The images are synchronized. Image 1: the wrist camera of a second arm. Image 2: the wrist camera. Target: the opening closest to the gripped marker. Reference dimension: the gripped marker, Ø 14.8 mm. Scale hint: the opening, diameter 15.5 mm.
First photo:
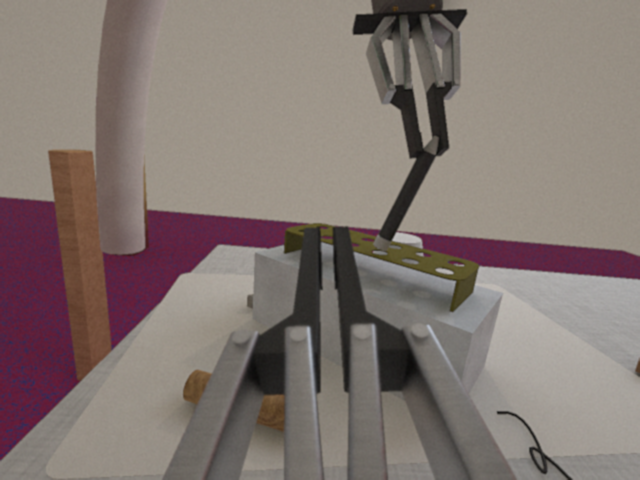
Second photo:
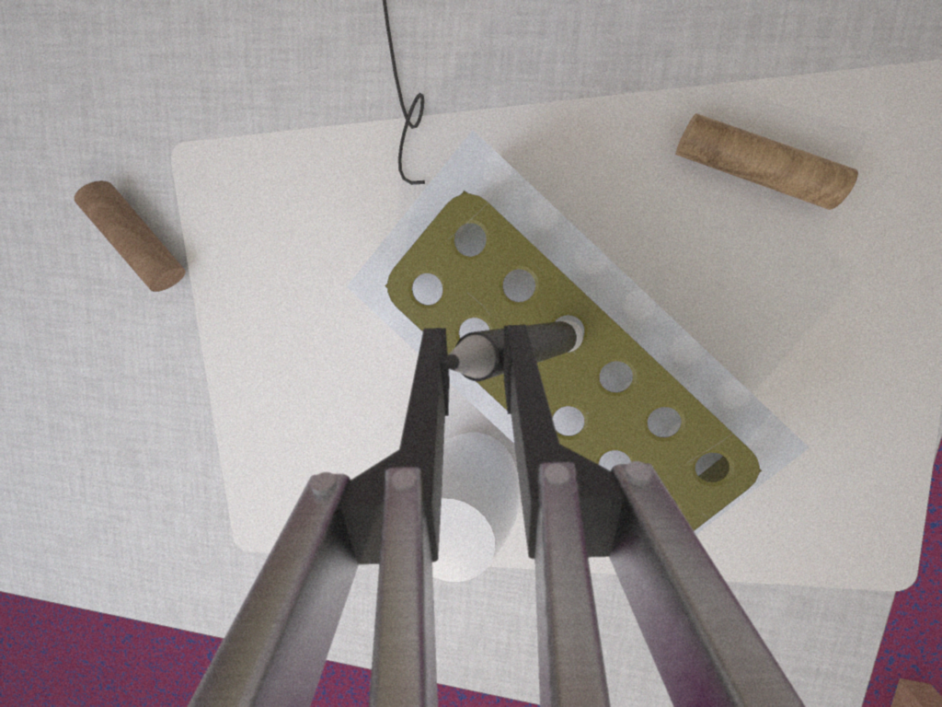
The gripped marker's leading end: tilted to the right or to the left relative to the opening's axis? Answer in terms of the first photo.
left
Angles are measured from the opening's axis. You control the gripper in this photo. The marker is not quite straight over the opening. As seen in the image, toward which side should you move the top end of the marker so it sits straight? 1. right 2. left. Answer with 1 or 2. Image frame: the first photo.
2
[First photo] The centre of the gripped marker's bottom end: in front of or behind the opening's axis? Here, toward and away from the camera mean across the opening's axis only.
behind
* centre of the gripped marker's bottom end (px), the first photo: (379, 247)
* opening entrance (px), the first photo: (379, 251)
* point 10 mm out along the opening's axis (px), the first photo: (381, 241)
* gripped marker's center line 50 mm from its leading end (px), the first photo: (403, 201)
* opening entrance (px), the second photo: (567, 331)
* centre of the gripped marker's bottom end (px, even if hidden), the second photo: (567, 336)
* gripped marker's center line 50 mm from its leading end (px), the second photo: (531, 344)
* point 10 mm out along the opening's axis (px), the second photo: (568, 335)
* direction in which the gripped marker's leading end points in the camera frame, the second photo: [0.46, -0.09, 0.88]
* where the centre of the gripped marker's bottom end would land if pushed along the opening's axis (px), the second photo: (567, 334)
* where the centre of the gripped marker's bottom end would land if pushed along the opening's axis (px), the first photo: (379, 251)
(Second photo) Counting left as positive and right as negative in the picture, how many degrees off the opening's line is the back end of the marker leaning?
17°
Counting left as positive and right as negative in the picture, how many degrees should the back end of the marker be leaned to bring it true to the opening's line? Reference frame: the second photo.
-17°
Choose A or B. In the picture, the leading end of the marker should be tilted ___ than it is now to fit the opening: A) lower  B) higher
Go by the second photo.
B
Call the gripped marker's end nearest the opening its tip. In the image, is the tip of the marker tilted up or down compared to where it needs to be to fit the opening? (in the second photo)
down
